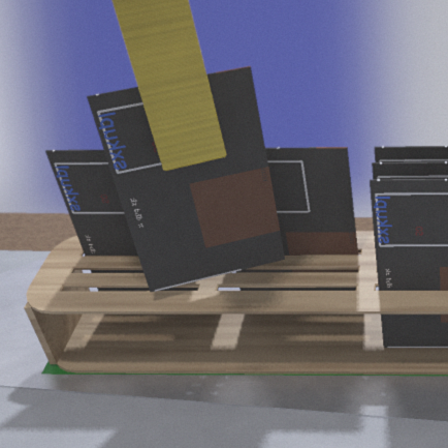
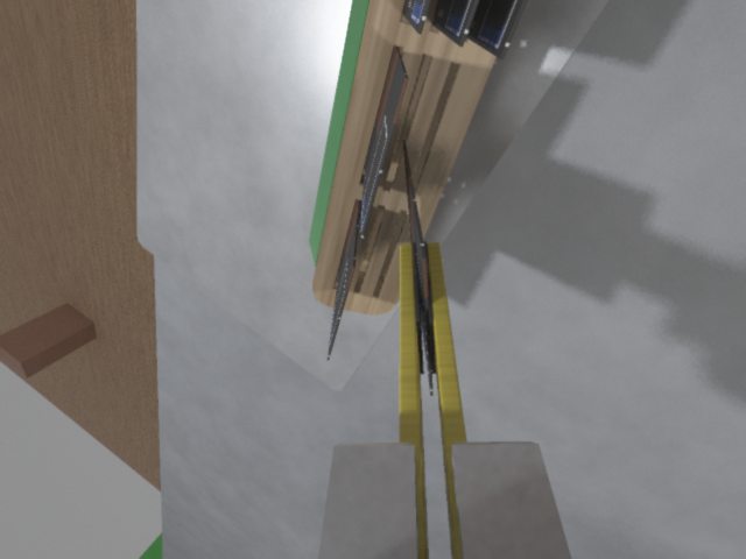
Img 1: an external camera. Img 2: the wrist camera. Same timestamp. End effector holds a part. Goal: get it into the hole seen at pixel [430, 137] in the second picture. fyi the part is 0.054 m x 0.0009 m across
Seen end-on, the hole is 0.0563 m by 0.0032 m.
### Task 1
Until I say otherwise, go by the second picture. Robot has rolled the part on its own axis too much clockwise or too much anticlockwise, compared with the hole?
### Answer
anticlockwise
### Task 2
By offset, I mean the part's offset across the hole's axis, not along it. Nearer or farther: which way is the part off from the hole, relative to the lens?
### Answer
Farther
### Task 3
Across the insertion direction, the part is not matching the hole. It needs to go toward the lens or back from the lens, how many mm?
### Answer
Toward the lens, 22.3 mm.
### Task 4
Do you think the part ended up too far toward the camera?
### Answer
No
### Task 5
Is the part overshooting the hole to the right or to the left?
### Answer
left
